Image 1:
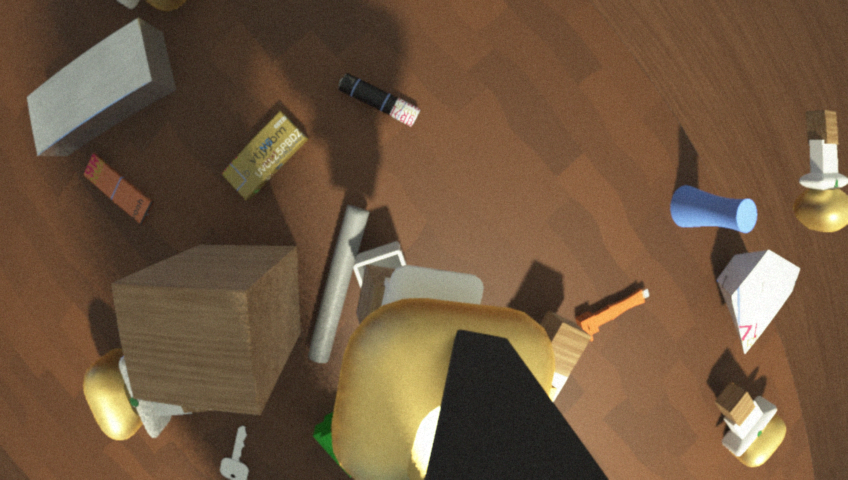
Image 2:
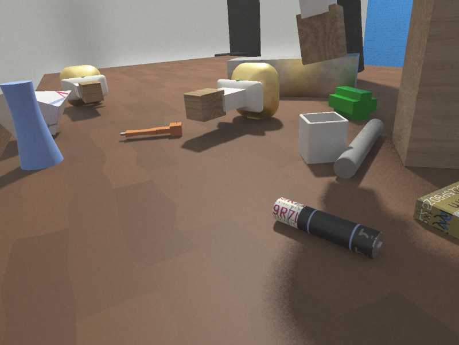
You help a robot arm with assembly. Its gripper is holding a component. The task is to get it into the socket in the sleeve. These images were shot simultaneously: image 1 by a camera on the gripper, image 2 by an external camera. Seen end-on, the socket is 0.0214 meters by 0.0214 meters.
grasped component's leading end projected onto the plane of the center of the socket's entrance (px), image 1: [385, 272]
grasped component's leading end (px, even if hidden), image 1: [385, 291]
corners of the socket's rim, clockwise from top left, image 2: [302, 114], [333, 112], [345, 120], [310, 122]
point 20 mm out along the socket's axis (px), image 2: [324, 85]
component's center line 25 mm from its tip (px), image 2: [320, 14]
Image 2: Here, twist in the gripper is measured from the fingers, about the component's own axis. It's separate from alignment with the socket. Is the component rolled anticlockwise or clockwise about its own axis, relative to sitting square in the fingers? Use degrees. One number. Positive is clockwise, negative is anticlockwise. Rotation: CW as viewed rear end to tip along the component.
+1
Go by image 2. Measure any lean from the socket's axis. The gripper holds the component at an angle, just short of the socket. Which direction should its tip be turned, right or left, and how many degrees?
Left, 10 degrees
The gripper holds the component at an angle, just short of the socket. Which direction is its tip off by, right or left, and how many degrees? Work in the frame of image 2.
Right, 10 degrees
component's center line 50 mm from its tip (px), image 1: [414, 348]
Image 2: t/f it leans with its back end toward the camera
false
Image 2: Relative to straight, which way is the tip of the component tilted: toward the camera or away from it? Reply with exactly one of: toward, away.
toward
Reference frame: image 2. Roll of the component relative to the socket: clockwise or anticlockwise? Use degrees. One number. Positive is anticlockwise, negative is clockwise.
-30
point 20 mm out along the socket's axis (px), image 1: [384, 291]
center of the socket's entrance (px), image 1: [384, 280]
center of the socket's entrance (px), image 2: [322, 117]
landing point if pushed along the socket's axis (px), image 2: [321, 119]
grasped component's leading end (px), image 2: [325, 60]
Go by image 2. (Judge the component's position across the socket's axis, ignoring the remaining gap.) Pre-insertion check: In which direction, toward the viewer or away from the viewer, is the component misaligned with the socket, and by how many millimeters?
Toward the viewer, 4 mm
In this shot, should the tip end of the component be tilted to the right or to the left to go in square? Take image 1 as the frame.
It should be tilted to the right.
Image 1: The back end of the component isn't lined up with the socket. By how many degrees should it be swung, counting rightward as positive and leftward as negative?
-10°
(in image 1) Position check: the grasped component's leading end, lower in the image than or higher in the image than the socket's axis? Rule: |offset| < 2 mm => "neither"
higher
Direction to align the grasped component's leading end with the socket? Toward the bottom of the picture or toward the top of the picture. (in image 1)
down
